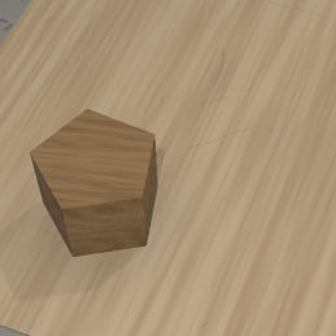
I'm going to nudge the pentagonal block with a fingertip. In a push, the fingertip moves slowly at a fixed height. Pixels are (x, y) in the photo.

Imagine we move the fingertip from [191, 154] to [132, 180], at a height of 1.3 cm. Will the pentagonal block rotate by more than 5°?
No.
